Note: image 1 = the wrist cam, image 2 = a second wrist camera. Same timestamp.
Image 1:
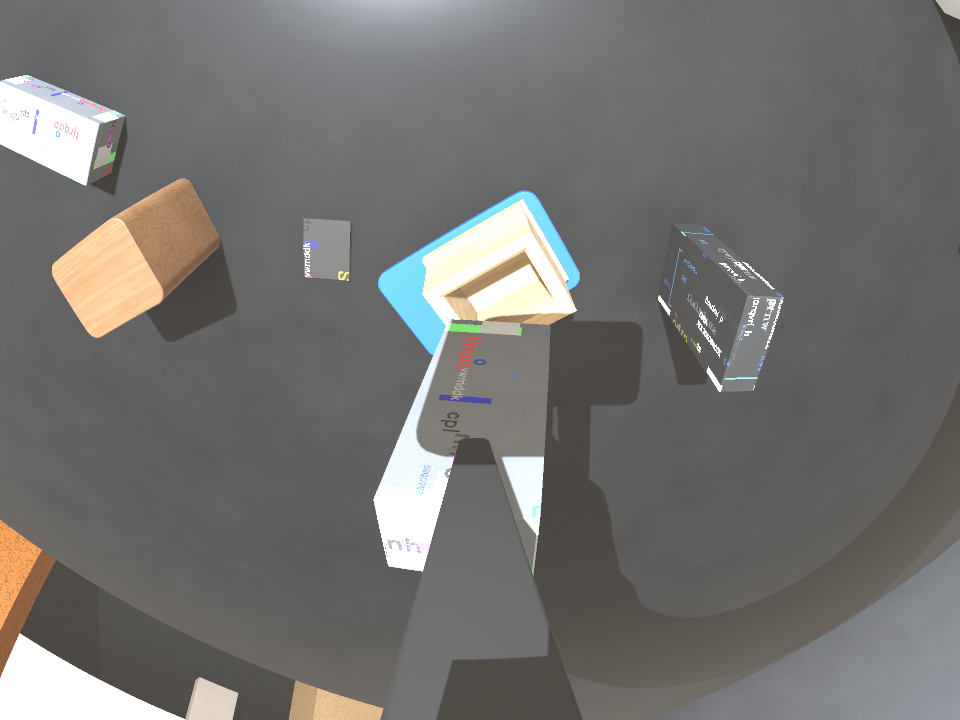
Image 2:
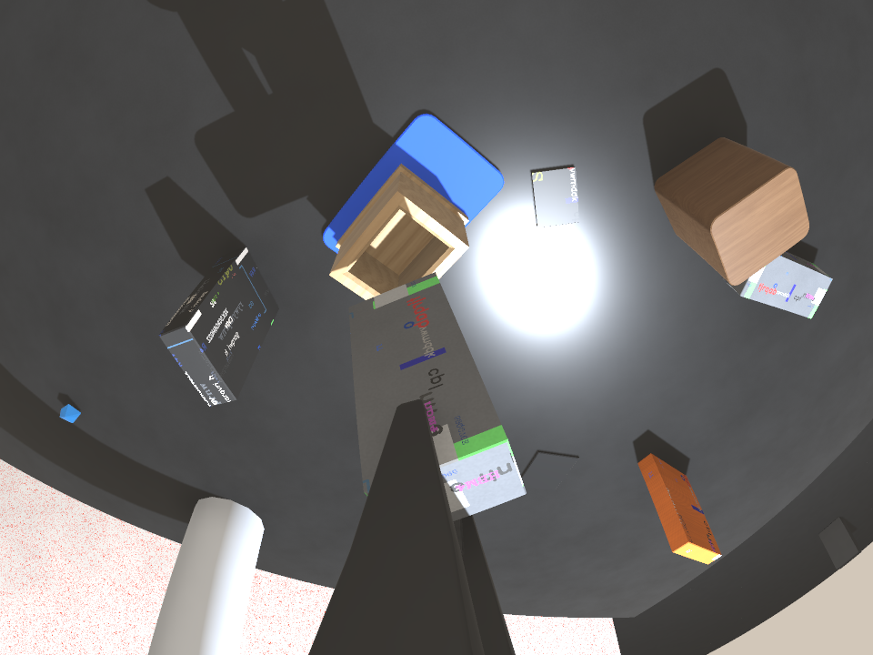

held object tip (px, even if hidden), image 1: (499, 351)
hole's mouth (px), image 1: (501, 302)
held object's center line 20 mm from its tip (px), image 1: (492, 383)
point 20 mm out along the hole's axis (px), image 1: (504, 325)
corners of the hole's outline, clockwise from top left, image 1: (443, 298), (525, 252), (557, 306), (478, 347)
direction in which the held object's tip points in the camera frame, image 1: [0.14, -0.51, 0.85]
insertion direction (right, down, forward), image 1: [-0.02, -0.55, 0.83]
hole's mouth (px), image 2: (397, 260)
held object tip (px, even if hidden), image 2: (402, 314)
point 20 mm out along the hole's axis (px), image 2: (395, 281)
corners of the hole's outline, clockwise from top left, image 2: (399, 210), (449, 248), (395, 306), (347, 273)
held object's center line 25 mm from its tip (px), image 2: (412, 352)
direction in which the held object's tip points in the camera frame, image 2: [-0.19, -0.53, 0.83]
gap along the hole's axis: 43.2 mm
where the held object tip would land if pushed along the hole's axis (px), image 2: (406, 264)
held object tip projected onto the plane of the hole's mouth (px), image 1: (493, 295)

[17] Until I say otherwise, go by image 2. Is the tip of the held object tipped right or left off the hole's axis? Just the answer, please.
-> left

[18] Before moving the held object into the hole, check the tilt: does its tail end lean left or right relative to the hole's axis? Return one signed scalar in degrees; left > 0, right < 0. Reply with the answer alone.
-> -9

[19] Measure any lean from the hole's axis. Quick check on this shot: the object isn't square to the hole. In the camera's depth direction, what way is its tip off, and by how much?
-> Away from the camera, 2°

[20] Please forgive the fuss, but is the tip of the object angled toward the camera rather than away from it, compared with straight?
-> No

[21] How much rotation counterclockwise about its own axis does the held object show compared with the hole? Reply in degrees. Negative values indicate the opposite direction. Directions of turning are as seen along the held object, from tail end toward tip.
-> -31

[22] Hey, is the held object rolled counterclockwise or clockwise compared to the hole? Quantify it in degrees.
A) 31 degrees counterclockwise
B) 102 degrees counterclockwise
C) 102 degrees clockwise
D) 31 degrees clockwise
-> D

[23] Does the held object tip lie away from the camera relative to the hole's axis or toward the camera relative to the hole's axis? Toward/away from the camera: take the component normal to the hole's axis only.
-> away

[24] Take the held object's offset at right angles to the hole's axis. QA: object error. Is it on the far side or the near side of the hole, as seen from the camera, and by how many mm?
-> Far side, 1.2 mm

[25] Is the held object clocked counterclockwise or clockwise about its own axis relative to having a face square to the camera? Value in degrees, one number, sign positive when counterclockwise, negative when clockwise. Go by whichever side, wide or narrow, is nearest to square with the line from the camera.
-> 9

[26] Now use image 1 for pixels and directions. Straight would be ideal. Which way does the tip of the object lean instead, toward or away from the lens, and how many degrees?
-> Away from the lens, 3°

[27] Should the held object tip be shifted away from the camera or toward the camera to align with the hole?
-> away
